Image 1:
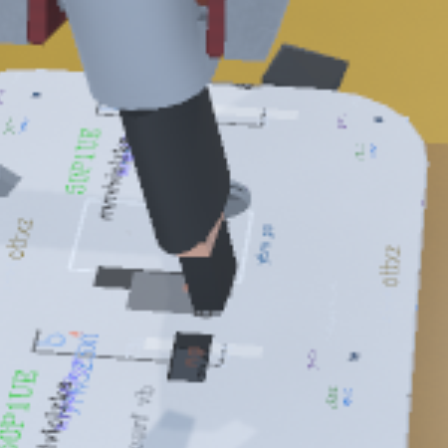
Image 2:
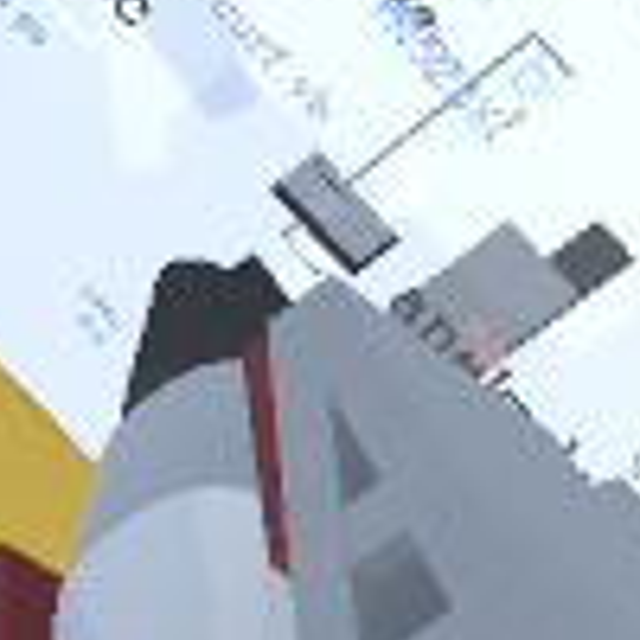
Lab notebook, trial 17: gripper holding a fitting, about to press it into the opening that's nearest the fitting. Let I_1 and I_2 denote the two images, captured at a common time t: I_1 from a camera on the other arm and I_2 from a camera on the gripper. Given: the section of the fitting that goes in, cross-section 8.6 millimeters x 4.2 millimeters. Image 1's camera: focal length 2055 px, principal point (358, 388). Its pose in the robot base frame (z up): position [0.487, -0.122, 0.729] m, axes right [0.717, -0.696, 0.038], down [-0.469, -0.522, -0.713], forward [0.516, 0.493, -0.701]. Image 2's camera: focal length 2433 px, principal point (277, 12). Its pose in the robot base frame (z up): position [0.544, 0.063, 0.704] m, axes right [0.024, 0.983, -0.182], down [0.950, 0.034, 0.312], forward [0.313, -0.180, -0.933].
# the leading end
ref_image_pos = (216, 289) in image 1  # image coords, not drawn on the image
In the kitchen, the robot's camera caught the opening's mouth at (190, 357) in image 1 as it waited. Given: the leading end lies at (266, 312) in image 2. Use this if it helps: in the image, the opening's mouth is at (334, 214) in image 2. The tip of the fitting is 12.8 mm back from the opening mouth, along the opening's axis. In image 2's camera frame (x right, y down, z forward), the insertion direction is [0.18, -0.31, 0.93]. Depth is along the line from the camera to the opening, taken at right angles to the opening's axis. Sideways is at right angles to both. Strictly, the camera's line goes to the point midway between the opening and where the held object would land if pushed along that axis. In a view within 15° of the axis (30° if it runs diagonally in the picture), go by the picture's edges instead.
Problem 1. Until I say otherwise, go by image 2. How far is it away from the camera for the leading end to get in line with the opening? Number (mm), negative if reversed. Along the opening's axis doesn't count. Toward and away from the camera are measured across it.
-3
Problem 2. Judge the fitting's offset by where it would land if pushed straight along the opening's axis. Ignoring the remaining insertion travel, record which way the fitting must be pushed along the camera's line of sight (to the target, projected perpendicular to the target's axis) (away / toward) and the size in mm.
Toward, 3 mm
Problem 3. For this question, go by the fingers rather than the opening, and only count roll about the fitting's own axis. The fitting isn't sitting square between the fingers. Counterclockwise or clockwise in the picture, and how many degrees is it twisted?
Clockwise, 6°
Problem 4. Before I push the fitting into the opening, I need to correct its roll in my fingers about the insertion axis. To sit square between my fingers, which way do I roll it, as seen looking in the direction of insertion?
Counterclockwise
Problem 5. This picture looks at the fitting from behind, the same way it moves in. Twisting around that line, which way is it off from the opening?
Clockwise.
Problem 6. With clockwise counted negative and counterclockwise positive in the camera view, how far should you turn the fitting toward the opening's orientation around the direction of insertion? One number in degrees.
+6°
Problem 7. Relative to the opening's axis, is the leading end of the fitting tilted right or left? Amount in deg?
5° left
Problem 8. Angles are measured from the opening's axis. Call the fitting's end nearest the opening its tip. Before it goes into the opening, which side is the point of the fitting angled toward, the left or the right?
It's angled toward the left.
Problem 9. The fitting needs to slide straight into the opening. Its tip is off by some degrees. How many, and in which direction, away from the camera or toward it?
10 degrees, away from the camera.
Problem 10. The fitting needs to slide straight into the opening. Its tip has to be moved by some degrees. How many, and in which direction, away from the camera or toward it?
10 degrees, toward the camera.
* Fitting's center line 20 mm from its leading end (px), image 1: (183, 169)
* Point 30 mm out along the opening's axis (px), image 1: (185, 184)
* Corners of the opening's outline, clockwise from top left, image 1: (175, 331), (213, 334), (204, 382), (166, 379)
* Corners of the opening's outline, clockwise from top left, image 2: (268, 189), (317, 149), (401, 239), (352, 278)
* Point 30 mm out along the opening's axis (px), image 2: (260, 394)
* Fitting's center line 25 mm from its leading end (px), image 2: (251, 438)
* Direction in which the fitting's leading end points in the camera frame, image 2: [0.03, -0.19, 0.98]
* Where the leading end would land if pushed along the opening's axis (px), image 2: (297, 240)
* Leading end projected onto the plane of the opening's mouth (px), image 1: (217, 360)
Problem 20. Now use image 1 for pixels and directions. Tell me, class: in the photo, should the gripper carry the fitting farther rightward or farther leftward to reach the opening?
It should carry it farther leftward.
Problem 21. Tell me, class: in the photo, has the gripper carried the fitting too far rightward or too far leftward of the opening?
It has carried it too far rightward.
